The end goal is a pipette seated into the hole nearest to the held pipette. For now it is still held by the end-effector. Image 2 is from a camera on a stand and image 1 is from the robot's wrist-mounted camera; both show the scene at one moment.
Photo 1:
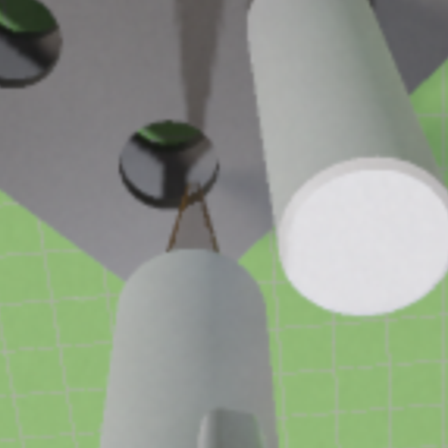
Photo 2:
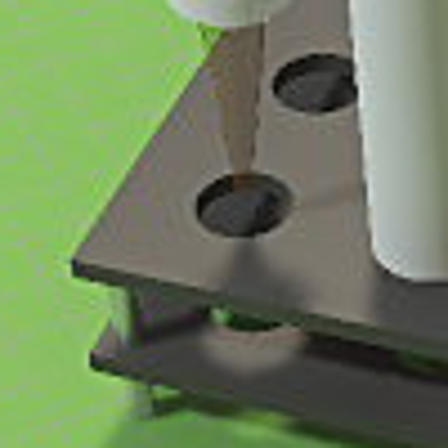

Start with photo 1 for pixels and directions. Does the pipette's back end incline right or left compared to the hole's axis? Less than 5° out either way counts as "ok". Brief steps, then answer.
Tip at (194, 187)
50 mm back along its center line: (191, 353)
If it were straight, that would be at (198, 372)
The difference has a component of 7.6 px left
At about 7.81 px/mm, that's 7.6 / 7.81 = 1.0 mm
Its back end leans asin(1.0 / 50) = 1° that way, so its tip points right
=> ok
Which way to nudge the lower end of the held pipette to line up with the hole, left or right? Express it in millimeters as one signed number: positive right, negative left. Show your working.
Tip at (194, 187), hole at (169, 166)
Gap along the axis ≈ 6.2 mm
Pushed straight in, it lands at (193, 169)
Its miss has a component of 24.5 px right
Scale that way ≈ 5.88 px/mm
Offset = 24.5 / 5.88 = 4.2 mm
=> -4.2
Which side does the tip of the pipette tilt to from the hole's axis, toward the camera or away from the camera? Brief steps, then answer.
If it were straight, the pipette would be seen about 28° from end-on
It's seen about 25° from end-on
Its back end leans 28 - 25 = 3° toward the camera, so its tip points away from the camera
=> away
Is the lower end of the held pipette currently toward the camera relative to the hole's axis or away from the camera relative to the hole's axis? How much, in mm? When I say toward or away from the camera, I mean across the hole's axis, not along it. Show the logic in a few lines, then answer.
Photo 1: tip at (194, 187), hole at (169, 166)
Photo 2: tip at (244, 192), hole at (244, 204)
Let g be the gap along the axis, d the offset away from photo 1's camera, and s the offset to the right in photo 1
s ≈ 4.2 mm
In photo 1 it looks 3.4 mm out along the axis: 0.46 g + 0.89 d - 0.02 s = 3.4
In photo 2 it looks 2.0 mm out along the axis: 0.76 g - 0.15 d - 0.63 s = 2.0
Solving: g = 6.2 mm, d = 0.7 mm
=> away, 0.7 mm
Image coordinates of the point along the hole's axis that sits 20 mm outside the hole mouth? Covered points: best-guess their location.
(168, 225)
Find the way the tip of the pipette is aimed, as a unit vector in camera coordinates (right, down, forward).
[0.00, -0.38, 0.93]
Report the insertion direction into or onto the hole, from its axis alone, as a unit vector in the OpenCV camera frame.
[-0.02, -0.43, 0.90]
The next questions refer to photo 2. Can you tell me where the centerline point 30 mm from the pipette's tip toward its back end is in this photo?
(233, 45)
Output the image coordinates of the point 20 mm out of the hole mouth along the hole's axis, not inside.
(231, 113)
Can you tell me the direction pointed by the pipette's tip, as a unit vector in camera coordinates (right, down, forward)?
[-0.02, 0.71, 0.70]
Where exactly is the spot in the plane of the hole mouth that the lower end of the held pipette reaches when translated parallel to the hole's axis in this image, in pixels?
(247, 220)
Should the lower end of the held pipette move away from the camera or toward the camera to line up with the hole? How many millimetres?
away, 4.2 mm
